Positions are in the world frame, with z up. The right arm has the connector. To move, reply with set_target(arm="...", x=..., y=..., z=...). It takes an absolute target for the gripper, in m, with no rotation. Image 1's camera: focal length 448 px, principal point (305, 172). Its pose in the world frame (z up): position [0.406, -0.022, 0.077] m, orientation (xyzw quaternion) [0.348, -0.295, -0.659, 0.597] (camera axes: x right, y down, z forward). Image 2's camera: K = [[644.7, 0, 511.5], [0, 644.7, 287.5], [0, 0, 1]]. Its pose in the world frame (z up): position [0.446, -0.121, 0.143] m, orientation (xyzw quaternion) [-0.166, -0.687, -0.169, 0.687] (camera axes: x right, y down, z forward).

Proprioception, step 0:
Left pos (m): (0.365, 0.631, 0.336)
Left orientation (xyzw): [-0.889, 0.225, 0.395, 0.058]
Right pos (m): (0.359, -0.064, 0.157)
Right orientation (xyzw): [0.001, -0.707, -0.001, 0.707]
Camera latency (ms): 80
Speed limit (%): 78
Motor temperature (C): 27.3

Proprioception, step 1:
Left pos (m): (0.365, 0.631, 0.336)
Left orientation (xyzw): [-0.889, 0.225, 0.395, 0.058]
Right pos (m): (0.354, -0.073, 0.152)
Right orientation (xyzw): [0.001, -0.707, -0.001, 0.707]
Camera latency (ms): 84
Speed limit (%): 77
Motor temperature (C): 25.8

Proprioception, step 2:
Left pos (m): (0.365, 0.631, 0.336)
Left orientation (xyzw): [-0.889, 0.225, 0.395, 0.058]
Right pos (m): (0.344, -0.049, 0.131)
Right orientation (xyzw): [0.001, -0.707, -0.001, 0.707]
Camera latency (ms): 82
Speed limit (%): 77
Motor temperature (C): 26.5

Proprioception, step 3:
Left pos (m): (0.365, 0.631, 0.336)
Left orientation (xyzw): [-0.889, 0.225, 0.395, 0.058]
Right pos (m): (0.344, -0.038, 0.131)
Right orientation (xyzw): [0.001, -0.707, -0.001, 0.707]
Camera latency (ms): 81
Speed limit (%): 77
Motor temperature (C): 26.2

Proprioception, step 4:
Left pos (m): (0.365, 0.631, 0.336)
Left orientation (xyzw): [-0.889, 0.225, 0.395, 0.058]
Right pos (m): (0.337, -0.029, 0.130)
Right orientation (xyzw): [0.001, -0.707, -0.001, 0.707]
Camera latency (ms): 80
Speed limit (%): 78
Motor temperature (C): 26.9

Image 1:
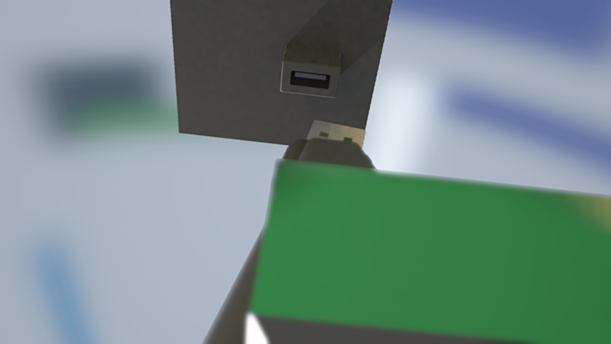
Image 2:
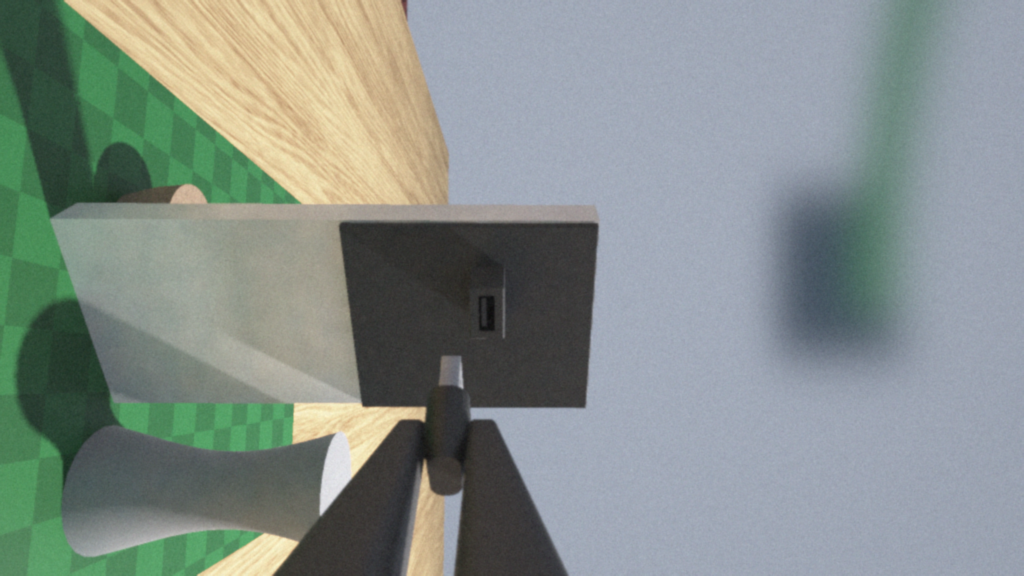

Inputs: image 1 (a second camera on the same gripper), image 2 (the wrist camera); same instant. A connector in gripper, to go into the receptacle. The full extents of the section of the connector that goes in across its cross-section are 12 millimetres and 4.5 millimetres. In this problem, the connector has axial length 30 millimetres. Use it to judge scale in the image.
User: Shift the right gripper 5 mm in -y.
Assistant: set_target(arm="right", x=0.337, y=-0.034, z=0.130)
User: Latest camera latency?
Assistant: 80 ms
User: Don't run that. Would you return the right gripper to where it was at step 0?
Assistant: set_target(arm="right", x=0.359, y=-0.064, z=0.157)
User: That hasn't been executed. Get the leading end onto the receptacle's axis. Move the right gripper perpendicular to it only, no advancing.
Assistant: set_target(arm="right", x=0.337, y=-0.022, z=0.137)
